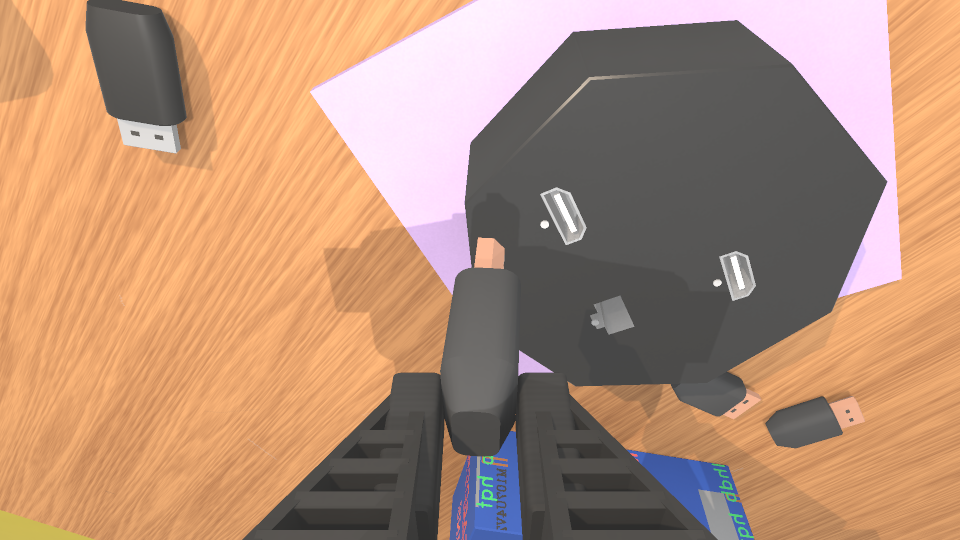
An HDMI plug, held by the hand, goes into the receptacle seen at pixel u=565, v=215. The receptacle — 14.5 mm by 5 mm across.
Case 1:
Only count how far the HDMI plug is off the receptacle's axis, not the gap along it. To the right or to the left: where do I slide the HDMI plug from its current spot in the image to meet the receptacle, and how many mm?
To the right, 15.6 mm
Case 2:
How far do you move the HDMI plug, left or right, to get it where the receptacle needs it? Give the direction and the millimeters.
15.6 mm right
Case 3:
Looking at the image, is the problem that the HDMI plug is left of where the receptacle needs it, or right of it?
It's left of it.
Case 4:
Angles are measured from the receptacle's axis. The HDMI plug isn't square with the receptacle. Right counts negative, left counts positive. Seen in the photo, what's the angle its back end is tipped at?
3°
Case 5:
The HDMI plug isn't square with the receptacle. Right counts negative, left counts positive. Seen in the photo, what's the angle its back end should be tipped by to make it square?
-3°
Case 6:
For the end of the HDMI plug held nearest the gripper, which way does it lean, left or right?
left
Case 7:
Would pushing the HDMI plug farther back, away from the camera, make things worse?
No
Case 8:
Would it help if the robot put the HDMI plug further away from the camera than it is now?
Yes
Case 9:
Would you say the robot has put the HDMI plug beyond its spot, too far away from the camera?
No
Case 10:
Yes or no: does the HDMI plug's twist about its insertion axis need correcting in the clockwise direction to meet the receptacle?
No
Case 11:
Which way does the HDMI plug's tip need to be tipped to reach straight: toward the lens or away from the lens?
Away from the lens, by 3°.
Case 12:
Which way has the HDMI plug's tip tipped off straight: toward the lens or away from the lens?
Toward the lens, by 3°.
